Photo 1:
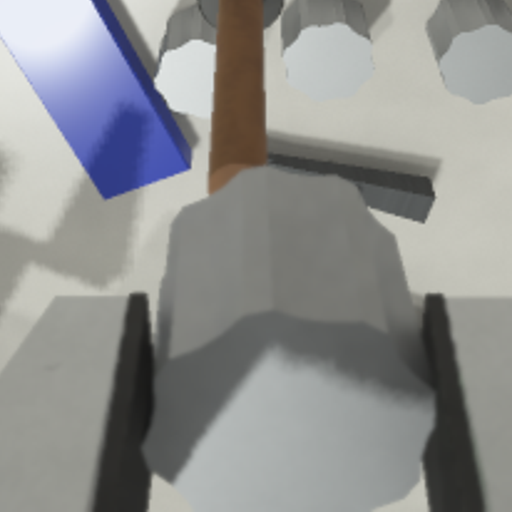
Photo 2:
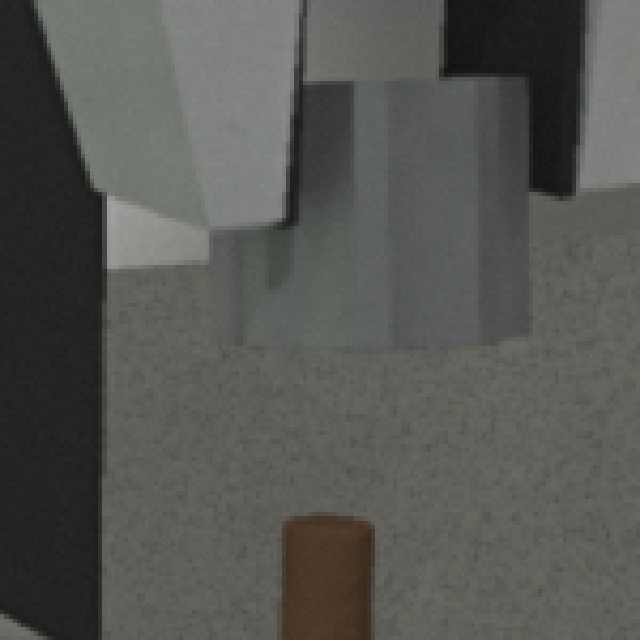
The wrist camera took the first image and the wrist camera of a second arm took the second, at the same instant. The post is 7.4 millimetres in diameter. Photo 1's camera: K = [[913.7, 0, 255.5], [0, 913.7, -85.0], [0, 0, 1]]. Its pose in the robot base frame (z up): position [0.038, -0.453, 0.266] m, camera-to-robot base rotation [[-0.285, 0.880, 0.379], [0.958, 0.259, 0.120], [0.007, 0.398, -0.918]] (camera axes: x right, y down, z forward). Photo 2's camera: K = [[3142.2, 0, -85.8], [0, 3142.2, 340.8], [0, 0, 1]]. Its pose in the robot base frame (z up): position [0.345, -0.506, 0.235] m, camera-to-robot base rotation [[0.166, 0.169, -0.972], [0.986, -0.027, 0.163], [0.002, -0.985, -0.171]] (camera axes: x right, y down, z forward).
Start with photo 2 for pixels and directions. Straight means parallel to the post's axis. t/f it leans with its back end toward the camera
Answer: false
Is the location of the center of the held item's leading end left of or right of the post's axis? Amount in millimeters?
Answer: 2.8 mm right
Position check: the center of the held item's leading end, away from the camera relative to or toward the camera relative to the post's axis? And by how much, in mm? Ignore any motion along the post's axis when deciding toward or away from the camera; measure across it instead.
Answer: 4.0 mm away
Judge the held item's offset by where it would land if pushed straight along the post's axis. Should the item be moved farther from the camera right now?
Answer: No
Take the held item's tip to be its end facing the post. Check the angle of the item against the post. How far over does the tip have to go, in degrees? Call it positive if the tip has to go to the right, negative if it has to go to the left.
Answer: -2°
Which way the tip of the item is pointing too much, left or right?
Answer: It points too much to the right.
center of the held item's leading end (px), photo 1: [279, 266]
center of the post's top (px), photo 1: [237, 188]
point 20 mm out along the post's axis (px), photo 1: [235, 321]
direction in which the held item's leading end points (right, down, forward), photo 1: [-0.02, -0.31, 0.95]
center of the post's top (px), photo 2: [328, 525]
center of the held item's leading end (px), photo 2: [369, 338]
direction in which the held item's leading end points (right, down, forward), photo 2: [0.03, 1.00, 0.08]
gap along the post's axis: 14.5 mm
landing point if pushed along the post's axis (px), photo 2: [364, 515]
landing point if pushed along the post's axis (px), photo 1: [275, 176]
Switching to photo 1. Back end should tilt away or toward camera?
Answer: away
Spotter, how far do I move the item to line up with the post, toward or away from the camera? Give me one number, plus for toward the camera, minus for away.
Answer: -1.7 mm
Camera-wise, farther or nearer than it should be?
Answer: Nearer
